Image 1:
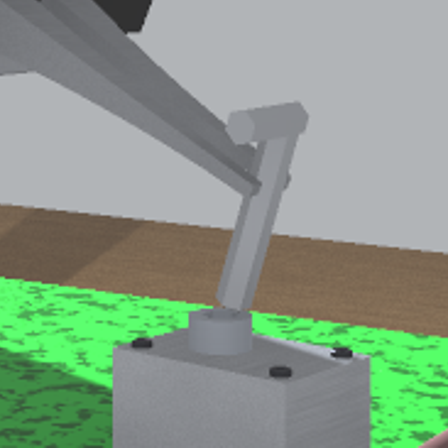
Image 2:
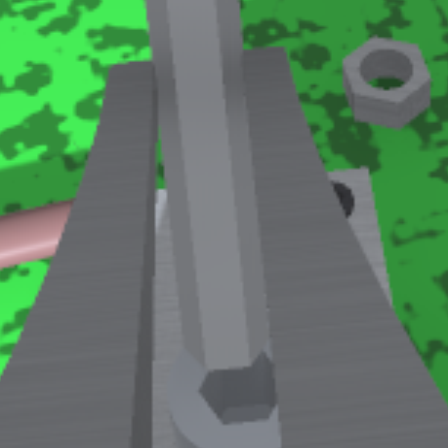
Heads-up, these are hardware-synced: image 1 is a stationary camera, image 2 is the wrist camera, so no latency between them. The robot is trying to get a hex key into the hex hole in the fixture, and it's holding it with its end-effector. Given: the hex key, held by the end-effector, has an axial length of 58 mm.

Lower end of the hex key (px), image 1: (232,304)
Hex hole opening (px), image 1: (220,314)
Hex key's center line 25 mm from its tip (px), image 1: (256,218)
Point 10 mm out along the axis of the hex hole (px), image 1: (220,276)
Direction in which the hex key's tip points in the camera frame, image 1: [-0.23, 0.95, 0.22]
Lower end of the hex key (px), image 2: (227,347)
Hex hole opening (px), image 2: (242,386)
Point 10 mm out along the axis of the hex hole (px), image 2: (236,335)
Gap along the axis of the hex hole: 3.0 mm
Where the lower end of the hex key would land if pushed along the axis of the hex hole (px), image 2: (229,362)
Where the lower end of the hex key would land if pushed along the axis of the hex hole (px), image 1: (232,315)
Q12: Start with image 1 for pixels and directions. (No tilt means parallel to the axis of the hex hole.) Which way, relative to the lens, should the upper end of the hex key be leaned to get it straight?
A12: Away from the lens
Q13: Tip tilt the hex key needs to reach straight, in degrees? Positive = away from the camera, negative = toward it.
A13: -12.0°
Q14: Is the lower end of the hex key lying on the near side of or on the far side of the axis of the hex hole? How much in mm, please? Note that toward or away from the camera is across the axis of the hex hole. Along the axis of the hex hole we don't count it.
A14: 0.8 mm to the near side
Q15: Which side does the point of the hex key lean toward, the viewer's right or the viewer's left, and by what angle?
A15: The viewer's left, 14.3°
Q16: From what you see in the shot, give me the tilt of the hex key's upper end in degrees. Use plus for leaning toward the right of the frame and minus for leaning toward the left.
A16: 14.3°
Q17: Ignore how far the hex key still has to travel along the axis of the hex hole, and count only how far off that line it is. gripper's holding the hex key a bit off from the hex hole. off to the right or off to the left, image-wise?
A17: to the right
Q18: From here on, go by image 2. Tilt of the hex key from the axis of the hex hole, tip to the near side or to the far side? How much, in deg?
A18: 18.5° to the near side
